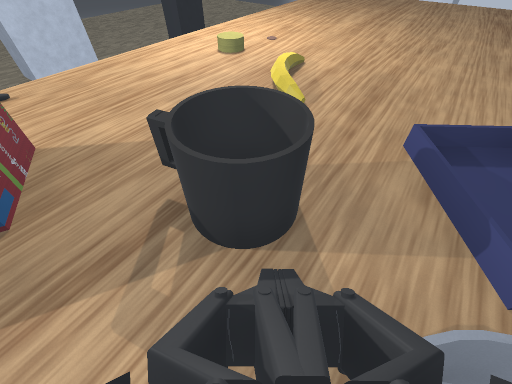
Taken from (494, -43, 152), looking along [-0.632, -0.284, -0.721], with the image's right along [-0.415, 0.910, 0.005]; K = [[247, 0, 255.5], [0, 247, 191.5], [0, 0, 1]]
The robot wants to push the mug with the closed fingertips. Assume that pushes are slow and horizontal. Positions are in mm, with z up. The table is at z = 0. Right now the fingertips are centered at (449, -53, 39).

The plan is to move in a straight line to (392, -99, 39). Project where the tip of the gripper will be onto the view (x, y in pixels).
(241, 183)

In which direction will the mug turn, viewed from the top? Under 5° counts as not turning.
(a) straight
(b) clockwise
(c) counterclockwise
a
